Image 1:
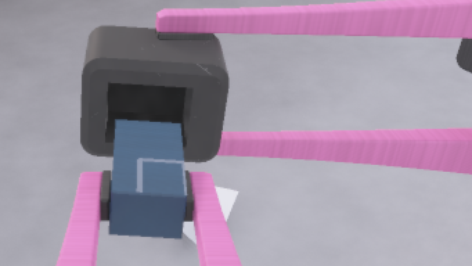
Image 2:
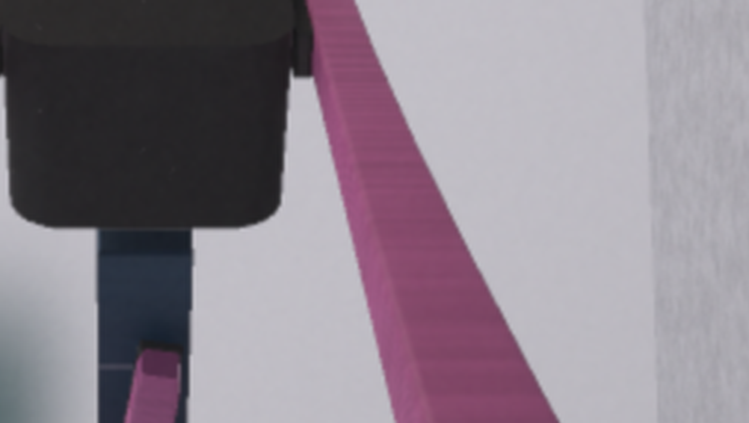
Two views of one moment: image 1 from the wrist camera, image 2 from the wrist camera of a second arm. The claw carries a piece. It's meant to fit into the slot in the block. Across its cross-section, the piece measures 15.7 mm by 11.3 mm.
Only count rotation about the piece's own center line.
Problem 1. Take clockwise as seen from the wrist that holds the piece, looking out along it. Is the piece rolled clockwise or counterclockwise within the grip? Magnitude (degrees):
Clockwise, 4 degrees
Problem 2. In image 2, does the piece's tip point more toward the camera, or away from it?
Toward
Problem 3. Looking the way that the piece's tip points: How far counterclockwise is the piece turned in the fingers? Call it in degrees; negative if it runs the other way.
-4
